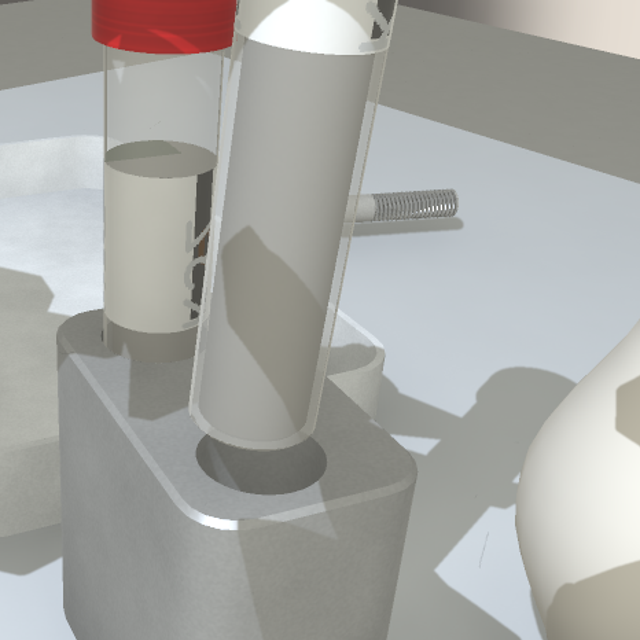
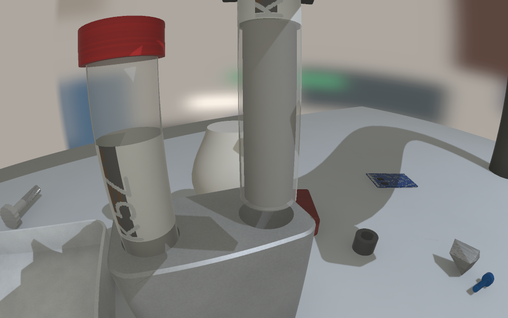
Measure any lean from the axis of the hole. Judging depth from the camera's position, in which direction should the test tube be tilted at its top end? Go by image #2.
Toward the camera's position
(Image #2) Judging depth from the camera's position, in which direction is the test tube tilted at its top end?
Away from the camera's position
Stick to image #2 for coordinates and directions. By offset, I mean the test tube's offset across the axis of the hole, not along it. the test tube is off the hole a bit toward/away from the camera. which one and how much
toward, 2 mm
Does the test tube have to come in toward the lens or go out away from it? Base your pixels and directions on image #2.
out
